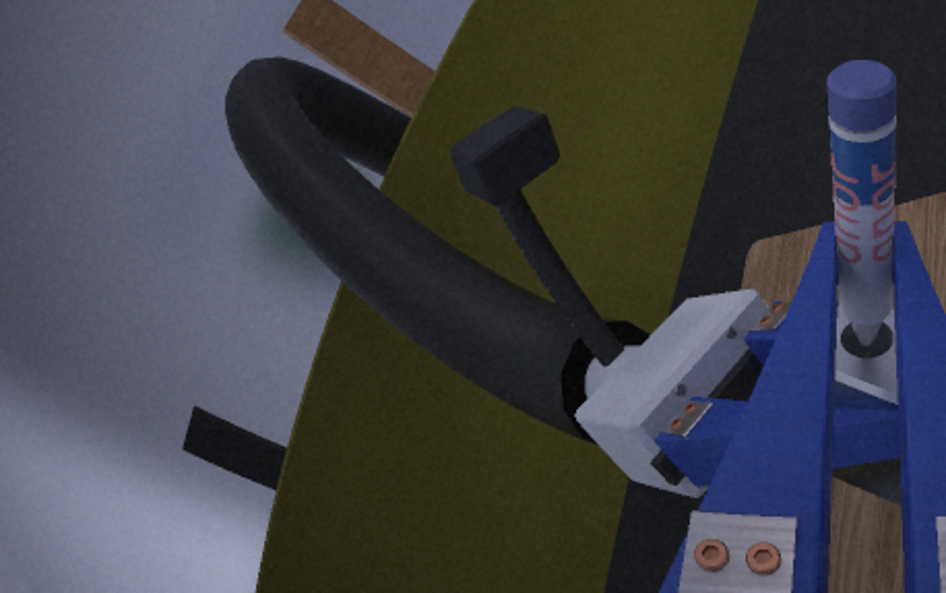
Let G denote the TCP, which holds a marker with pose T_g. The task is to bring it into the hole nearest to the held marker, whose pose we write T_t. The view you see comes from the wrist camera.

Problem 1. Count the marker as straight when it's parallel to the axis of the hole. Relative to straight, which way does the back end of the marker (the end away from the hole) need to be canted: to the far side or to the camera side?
Far side
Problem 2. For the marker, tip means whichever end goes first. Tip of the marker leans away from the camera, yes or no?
Yes
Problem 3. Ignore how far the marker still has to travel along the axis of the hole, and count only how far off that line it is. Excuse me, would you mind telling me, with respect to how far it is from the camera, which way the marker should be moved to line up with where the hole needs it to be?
Farther from the camera
